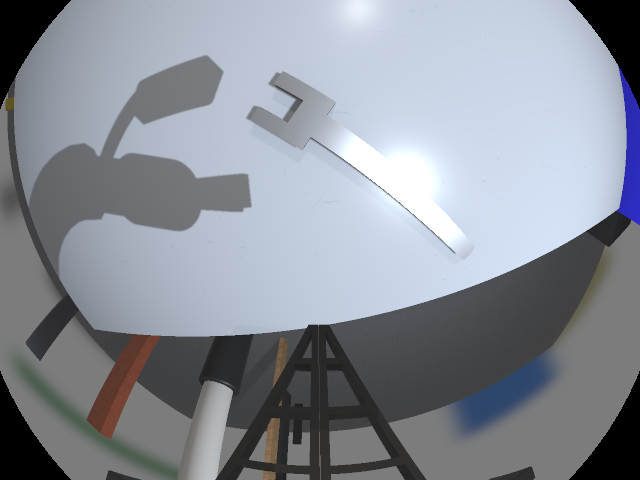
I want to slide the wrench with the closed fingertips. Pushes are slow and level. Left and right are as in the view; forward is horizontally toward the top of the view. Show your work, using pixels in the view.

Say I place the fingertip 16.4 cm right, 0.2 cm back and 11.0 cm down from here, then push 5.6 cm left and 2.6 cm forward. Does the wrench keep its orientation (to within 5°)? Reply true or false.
Center of mass: (383, 173)
Path: (471, 231) to (434, 205)
The line of the push goes through the center of mass.
That leaves almost no lever to turn it.
Answer: true
